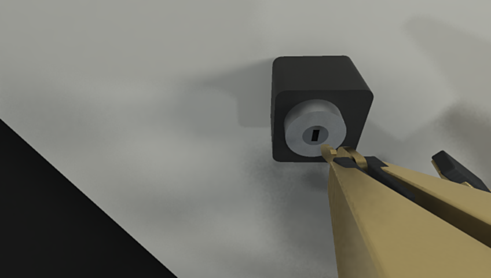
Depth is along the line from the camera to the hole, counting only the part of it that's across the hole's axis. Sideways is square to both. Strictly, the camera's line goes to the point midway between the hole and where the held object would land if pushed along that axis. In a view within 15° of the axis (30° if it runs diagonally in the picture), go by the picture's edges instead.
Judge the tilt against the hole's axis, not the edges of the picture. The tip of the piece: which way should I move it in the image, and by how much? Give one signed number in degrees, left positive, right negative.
-13°
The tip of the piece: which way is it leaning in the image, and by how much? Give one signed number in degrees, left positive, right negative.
13°
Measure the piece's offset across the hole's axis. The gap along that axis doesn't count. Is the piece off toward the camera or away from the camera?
away from the camera
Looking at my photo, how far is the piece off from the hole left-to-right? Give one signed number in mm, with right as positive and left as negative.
+2.4 mm
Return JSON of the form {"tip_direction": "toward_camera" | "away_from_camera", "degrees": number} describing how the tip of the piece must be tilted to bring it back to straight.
{"tip_direction": "toward_camera", "degrees": 19}
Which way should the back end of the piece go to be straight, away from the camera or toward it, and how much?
Away from the camera, 19 degrees.
